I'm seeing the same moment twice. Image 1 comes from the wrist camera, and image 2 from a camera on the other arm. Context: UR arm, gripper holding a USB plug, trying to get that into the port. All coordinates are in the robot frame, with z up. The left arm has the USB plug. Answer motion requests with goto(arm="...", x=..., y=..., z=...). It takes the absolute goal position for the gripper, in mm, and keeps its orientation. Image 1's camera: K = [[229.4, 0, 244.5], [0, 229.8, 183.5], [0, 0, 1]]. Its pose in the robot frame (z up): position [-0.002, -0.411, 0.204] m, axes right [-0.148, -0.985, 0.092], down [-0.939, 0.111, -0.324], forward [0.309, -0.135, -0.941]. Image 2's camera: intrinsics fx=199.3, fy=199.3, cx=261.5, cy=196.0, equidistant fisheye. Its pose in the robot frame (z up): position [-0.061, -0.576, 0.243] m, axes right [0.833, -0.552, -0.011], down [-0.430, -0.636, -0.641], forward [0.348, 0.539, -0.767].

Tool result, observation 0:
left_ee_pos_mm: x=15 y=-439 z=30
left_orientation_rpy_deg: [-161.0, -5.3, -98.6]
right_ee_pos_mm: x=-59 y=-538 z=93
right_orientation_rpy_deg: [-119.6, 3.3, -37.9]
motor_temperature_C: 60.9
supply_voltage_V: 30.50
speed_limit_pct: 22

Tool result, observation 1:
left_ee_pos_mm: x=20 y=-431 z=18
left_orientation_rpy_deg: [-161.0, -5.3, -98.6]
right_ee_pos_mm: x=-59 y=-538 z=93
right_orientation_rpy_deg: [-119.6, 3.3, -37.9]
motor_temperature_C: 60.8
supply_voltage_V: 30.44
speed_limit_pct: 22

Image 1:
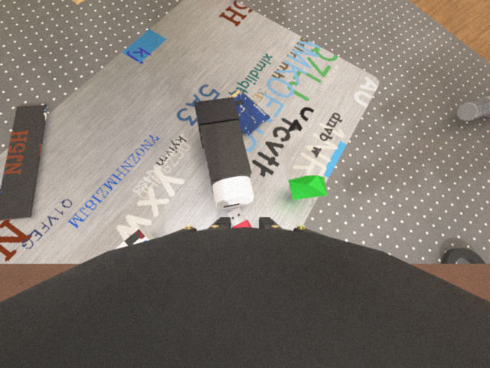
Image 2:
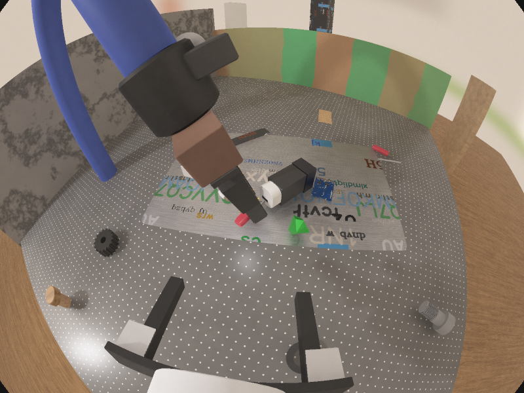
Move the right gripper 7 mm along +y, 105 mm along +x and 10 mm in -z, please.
goto(arm="right", x=46, y=-531, z=83)
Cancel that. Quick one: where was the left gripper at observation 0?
x=15 y=-439 z=30
